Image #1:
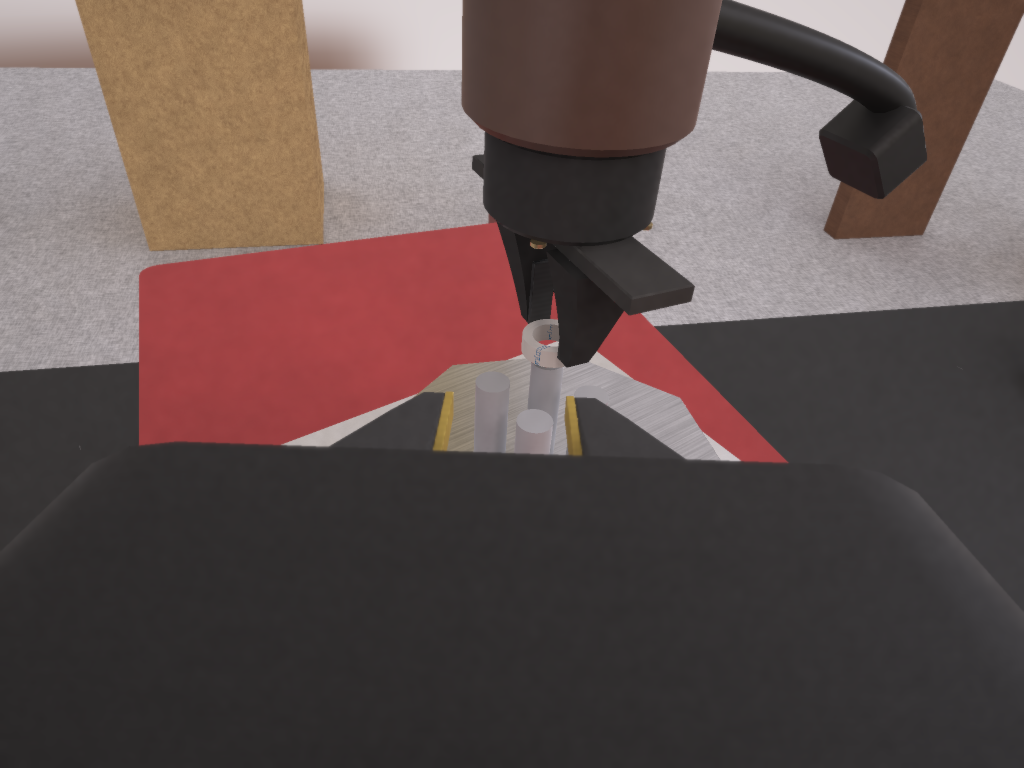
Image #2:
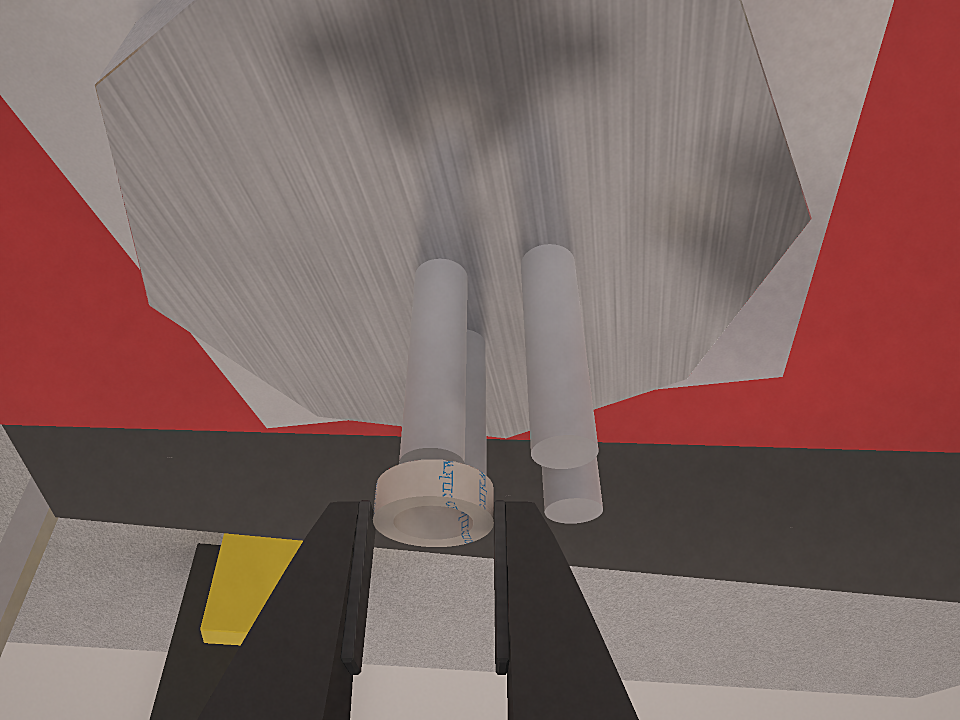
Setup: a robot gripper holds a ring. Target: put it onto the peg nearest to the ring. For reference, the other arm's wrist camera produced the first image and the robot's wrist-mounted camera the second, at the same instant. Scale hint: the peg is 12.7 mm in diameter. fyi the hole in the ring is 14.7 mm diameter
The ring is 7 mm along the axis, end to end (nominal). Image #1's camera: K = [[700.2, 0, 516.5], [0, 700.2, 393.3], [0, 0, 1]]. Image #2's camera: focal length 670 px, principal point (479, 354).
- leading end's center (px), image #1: (550, 350)
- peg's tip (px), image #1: (548, 360)
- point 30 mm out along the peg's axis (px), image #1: (555, 292)
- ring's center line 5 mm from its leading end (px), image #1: (551, 340)
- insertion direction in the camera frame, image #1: [-0.06, 0.78, 0.62]
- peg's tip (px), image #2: (431, 464)
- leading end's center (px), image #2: (435, 487)
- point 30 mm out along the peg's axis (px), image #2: (424, 623)
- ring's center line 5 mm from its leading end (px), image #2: (434, 511)
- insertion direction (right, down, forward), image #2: [0.00, -0.78, 0.62]
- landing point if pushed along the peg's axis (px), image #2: (436, 464)
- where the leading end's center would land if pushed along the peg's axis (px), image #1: (549, 361)
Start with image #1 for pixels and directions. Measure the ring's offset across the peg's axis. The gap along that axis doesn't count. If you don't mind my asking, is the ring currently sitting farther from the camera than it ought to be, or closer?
closer
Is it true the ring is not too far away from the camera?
Yes
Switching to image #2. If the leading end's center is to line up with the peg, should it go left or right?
left
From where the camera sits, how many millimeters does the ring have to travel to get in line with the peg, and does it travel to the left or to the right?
0.8 mm, to the left
